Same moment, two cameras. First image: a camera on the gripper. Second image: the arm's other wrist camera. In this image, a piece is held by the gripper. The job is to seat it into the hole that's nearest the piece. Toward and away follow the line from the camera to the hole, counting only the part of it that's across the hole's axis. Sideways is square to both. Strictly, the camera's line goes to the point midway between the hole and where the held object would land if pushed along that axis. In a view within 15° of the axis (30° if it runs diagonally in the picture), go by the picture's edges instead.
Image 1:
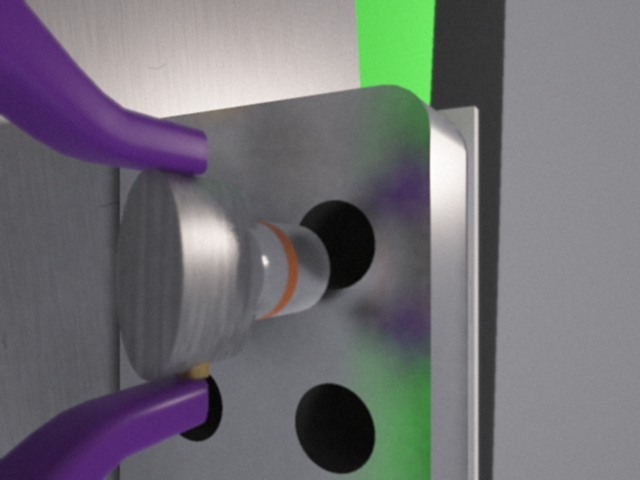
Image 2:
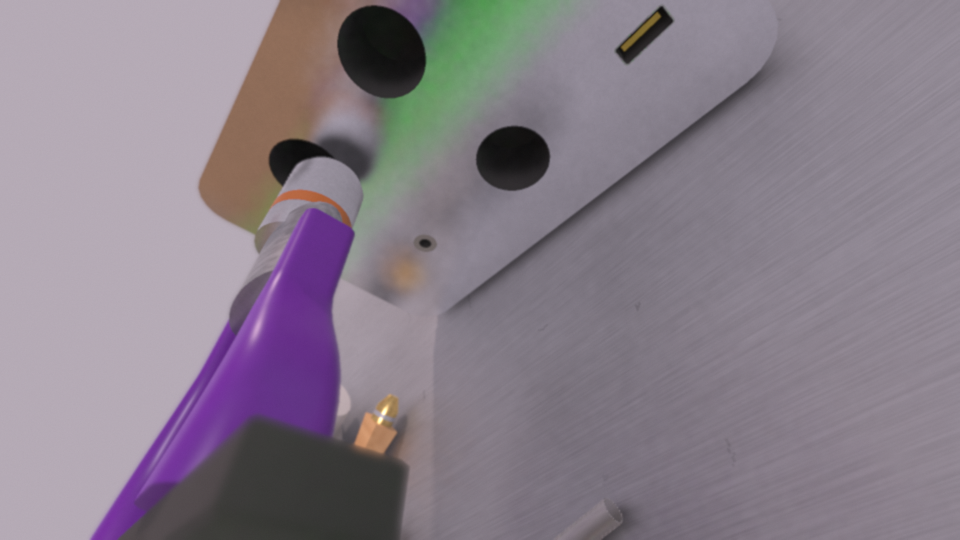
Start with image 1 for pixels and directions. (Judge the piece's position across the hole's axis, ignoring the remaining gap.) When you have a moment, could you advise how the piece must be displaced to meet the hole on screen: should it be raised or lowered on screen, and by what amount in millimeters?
Raised, 5.0 mm
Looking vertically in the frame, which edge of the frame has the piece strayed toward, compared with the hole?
The bottom edge
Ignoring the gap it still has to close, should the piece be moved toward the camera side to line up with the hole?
Yes
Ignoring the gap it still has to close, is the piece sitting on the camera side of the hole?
No
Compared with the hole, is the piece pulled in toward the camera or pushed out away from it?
Pushed out
